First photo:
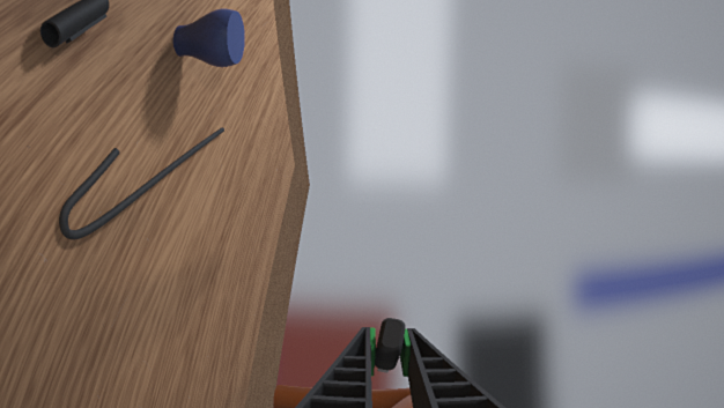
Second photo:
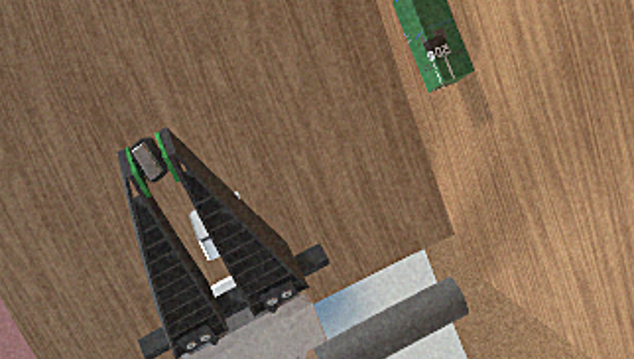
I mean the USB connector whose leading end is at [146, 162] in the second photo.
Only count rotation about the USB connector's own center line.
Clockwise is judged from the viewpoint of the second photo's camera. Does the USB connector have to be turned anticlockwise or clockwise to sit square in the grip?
Clockwise
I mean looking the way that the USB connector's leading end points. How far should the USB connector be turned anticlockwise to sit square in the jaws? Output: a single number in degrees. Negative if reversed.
10
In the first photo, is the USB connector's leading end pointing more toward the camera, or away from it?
Away
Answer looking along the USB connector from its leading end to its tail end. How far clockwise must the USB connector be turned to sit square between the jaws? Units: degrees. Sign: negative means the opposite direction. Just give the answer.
10
